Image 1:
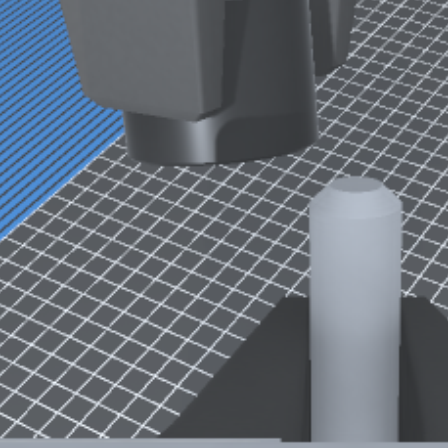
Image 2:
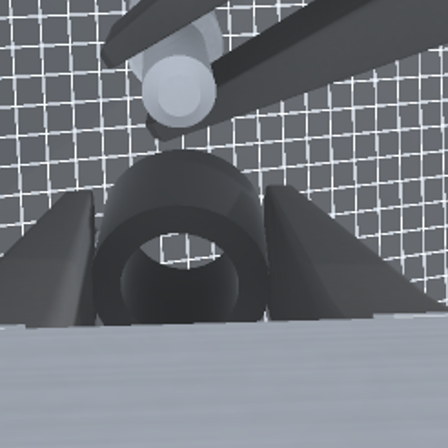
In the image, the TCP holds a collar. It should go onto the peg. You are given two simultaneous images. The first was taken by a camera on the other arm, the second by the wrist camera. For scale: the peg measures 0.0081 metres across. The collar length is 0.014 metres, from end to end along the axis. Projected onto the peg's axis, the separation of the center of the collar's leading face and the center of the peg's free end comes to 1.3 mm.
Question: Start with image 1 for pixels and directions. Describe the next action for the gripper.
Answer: Swing the collar's back end 3.9° right and 6.4° to the near side, pivoting on its leading end. Shift the collar 12 mm right and 7 mm to the near side. Then guide it straight on.
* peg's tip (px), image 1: (355, 184)
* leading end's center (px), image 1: (224, 148)
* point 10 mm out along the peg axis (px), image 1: (356, 70)
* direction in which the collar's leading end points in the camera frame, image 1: [0.07, 0.97, 0.22]
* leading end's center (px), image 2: (183, 221)
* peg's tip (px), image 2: (179, 95)
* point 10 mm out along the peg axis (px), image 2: (181, 120)
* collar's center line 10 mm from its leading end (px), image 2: (180, 267)
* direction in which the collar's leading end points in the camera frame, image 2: [0.03, -0.35, 0.94]
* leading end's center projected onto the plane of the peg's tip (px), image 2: (183, 218)
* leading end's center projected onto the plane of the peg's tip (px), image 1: (224, 161)
